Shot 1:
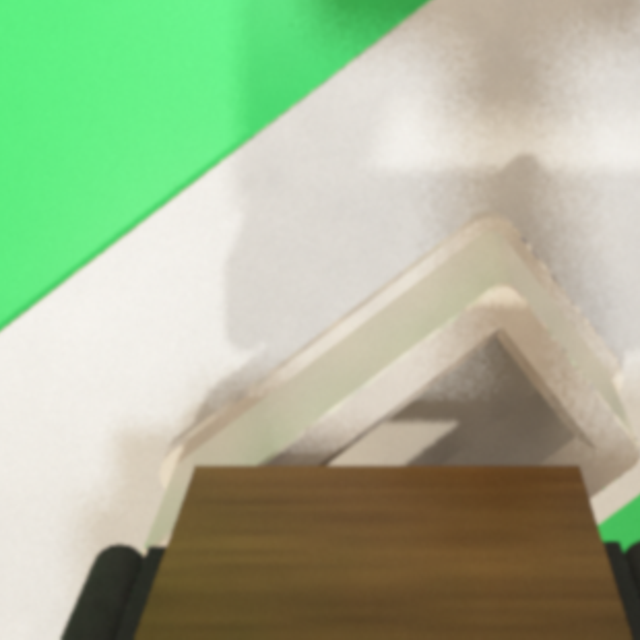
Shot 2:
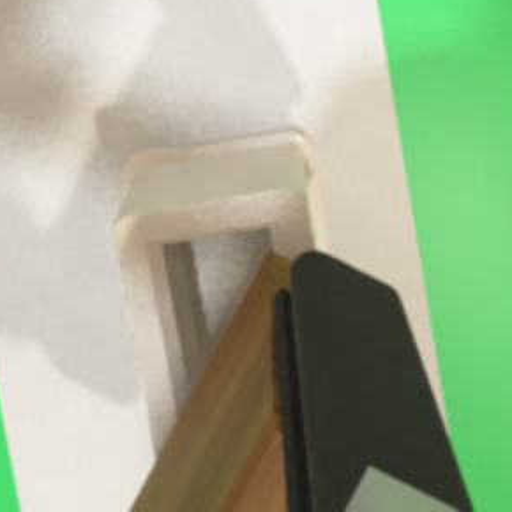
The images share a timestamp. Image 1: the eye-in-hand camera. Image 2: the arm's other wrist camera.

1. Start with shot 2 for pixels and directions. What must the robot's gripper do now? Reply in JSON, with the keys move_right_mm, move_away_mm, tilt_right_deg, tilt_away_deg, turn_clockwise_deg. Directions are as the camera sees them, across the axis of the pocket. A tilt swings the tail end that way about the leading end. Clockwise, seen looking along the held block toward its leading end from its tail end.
{"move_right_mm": 0.0, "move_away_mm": -0.2, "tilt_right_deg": 0, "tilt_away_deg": 0, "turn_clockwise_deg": -37}

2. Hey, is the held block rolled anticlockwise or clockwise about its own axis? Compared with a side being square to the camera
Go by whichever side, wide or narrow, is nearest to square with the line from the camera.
Clockwise

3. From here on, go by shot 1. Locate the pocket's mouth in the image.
(388, 510)

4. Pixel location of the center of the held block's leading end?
(387, 522)

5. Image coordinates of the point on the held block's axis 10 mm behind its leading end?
(385, 597)

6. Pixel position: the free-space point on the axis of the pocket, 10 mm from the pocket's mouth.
(387, 582)

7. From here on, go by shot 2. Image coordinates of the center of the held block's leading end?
(242, 410)

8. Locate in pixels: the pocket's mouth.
(242, 399)

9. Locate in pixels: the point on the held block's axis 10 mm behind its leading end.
(240, 475)

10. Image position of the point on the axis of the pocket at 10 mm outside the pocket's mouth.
(240, 462)

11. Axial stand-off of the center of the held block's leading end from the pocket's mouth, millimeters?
1.7 mm

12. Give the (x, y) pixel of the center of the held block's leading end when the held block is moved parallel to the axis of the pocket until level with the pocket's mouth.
(242, 400)

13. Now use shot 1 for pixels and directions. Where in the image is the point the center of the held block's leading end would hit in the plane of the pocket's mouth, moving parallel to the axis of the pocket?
(387, 511)
